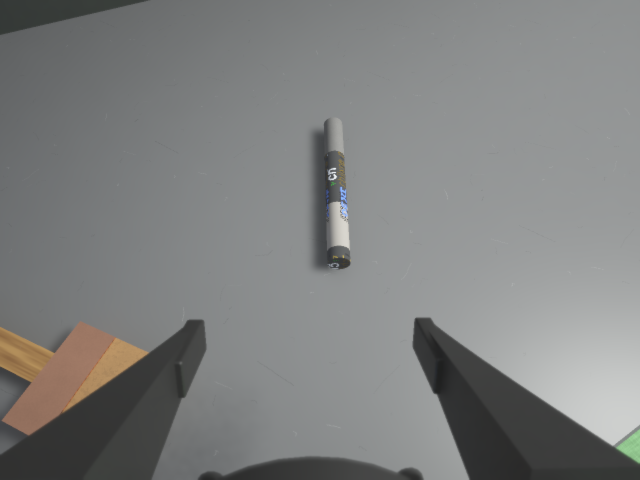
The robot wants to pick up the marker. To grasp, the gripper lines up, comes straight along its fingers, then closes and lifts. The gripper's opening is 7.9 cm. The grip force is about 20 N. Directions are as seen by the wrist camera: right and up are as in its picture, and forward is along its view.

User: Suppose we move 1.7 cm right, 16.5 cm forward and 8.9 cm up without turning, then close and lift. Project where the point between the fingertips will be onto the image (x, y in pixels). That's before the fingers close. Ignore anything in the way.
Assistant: (336, 172)

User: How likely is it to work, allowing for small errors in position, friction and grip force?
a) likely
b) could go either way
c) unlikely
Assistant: a

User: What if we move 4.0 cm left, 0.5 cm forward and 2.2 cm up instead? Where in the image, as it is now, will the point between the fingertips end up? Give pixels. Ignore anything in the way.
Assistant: (208, 273)

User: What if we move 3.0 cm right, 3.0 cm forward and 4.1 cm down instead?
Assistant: (376, 409)

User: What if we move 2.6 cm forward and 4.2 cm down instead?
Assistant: (311, 413)
